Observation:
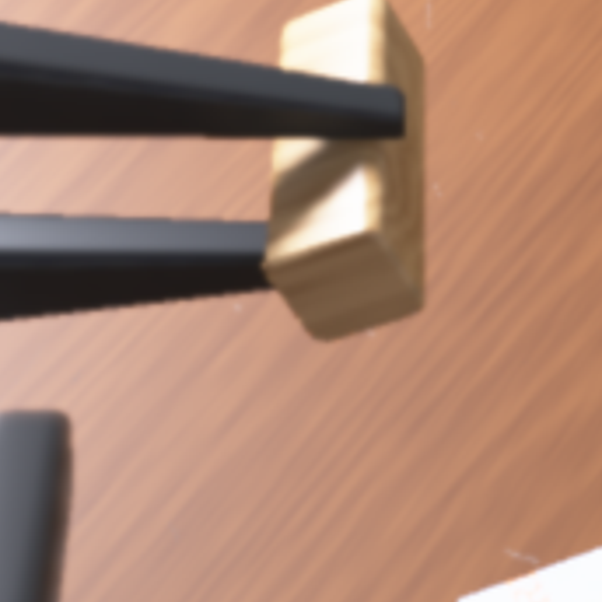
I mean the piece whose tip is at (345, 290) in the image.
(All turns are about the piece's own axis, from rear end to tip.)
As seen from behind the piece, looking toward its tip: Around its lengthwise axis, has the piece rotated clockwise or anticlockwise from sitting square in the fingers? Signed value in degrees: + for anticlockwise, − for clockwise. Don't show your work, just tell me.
-29

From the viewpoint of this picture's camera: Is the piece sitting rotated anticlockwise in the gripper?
yes

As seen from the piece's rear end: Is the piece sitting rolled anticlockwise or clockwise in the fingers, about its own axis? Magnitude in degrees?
clockwise, 29 degrees

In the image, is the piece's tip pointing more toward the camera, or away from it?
toward
